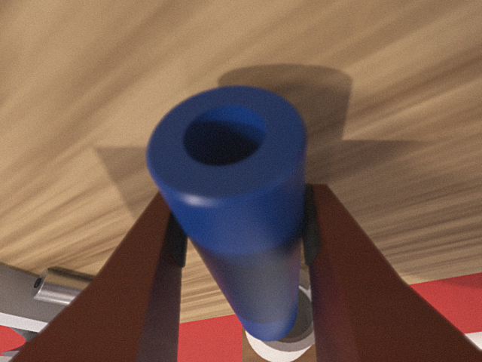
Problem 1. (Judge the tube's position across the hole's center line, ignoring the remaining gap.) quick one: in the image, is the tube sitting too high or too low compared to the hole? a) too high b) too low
b
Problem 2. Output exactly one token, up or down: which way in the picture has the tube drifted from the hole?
down
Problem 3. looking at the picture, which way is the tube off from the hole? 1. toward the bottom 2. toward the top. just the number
1
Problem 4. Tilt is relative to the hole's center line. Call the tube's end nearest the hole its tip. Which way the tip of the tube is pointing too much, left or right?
It points too much to the right.
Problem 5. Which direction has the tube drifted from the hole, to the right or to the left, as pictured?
It has drifted to the left.
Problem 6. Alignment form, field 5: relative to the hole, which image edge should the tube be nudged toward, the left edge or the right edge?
Right edge
